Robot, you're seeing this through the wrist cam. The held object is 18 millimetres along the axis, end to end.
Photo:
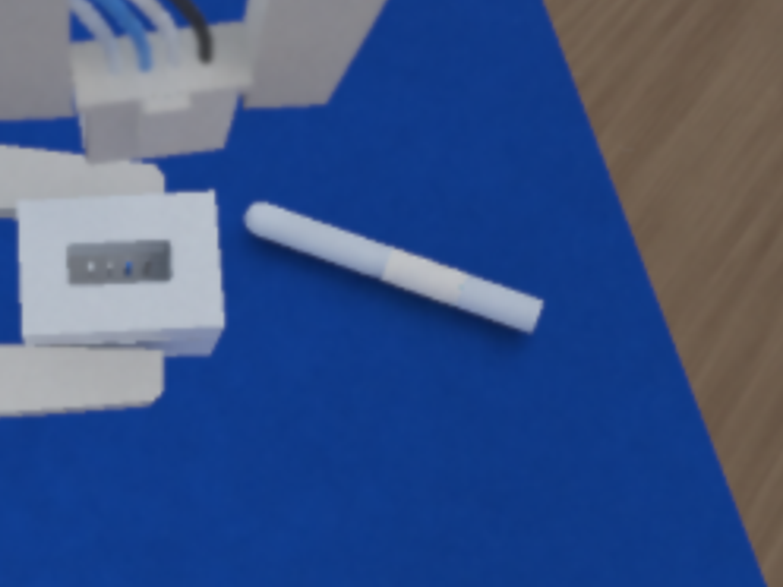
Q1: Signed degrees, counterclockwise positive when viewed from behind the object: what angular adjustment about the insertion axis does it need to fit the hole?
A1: -5
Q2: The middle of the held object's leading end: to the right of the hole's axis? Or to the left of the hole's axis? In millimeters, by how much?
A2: right, 2.2 mm
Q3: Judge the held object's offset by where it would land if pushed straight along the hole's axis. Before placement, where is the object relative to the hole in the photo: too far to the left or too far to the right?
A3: It's too far to the right.
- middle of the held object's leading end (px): (152, 132)
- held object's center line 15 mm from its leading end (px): (158, 78)
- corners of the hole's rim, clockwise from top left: (65, 244), (170, 238), (173, 281), (67, 286)
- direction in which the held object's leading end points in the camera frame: [0.03, 0.27, 0.96]
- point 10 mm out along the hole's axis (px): (120, 245)
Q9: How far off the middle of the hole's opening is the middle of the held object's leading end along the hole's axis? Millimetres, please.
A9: Can't tell exactly when looking along the axis: probably 53 to 74 mm. A side view would settle it.
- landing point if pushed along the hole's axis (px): (136, 260)
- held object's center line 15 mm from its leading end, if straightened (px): (158, 79)
